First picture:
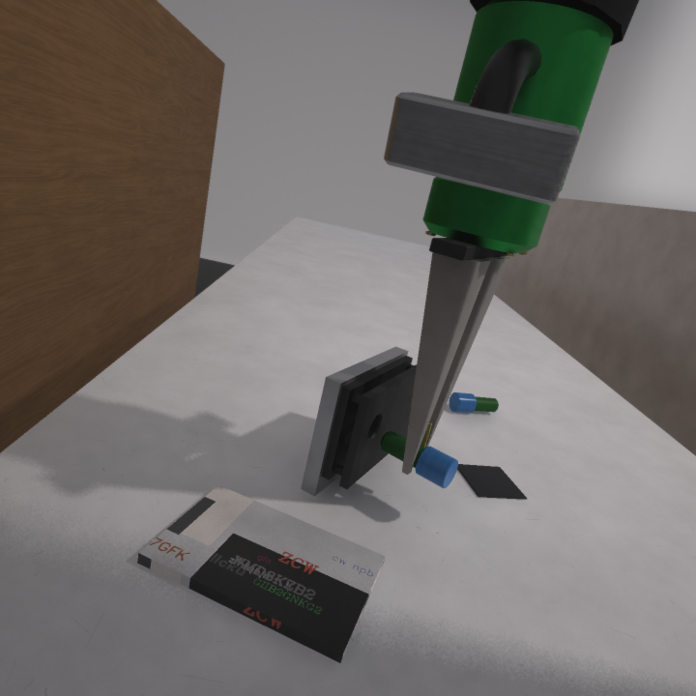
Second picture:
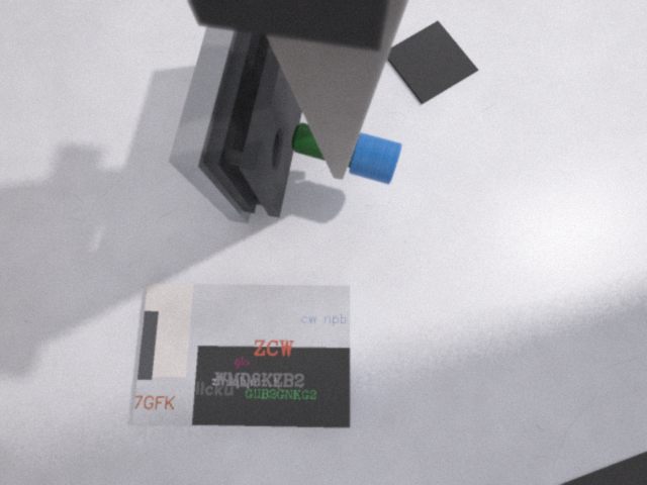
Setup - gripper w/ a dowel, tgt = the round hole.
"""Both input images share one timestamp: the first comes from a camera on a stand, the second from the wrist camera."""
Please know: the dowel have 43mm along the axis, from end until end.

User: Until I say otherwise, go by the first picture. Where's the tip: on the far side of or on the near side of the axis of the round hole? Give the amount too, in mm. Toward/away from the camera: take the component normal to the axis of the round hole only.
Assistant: 16 mm to the far side
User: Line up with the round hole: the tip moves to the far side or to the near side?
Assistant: near side
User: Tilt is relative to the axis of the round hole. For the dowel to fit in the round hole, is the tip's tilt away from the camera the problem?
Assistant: Yes
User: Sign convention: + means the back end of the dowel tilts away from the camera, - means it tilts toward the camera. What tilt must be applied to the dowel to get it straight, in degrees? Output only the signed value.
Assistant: +6
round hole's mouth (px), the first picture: (375, 427)
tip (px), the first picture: (384, 439)
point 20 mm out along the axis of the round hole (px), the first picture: (407, 441)
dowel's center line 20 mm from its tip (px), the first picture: (414, 454)
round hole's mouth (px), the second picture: (277, 150)
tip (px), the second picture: (295, 136)
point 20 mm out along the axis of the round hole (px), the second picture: (328, 158)
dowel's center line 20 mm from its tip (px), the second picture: (341, 149)
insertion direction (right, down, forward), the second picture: [-0.98, -0.17, 0.06]
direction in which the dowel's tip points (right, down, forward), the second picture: [-0.95, -0.29, 0.08]
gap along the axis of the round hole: 3 mm
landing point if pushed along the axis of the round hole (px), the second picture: (287, 135)
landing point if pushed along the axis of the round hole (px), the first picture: (379, 436)
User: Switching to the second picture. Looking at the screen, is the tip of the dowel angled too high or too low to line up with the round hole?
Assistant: Too high
